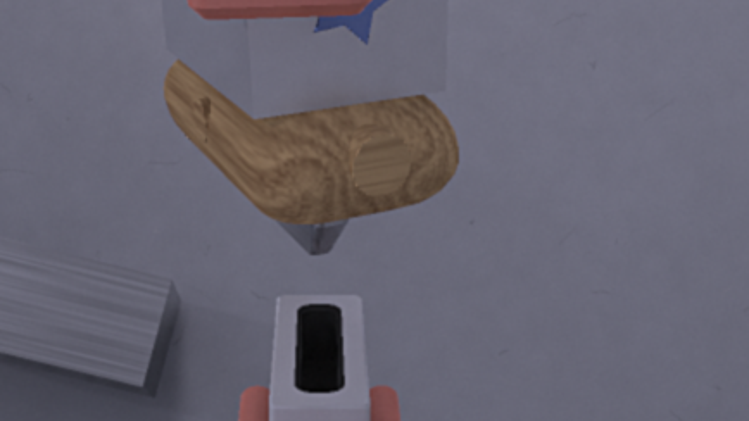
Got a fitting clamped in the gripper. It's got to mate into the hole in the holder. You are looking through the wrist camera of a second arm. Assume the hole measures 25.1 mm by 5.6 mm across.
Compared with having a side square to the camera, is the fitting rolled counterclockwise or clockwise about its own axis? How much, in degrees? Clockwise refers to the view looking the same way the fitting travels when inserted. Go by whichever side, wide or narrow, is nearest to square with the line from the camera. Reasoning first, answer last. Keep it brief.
Across its leading end, its midline runs from (291, 237) to (312, 233)
Square to the camera, that would run from (290, 235) to (313, 234)
So it's rolled about 20° counterclockwise
=> 20° counterclockwise

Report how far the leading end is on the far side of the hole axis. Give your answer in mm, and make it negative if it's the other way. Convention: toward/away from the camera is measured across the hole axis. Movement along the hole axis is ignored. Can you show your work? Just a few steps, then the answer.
Leading end at (302, 235), hole at (319, 345)
Gap along the axis ≈ 17.7 mm
Pushed straight in, it lands at (303, 341)
Its miss has a component of 3.8 px to the far side
Scale that way ≈ 3.31 px/mm
Offset = 3.8 / 3.31 = 1.1 mm
=> 1.1

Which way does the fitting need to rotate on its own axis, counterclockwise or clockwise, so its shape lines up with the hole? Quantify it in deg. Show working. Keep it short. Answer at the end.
Across its leading end, its midline runs from (291, 237) to (312, 233)
Matched to the hole, that would run from (290, 235) to (313, 234)
So it's rolled about 22° counterclockwise
=> 22° clockwise

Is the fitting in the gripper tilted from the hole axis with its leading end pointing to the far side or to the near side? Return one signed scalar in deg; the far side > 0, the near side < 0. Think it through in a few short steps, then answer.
If it were straight, the fitting would be seen about 66° from end-on
It's seen about 67° from end-on
Its back end leans 67 - 66 = 1° to the far side, so its leading end points to the near side
=> -1

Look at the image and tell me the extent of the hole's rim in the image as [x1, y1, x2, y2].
[299, 306, 339, 390]

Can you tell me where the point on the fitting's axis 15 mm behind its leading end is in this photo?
(297, 133)

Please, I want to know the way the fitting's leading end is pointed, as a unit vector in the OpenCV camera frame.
[0.03, 0.87, 0.49]

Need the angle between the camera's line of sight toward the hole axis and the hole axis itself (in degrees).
60

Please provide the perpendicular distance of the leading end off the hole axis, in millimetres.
2.7
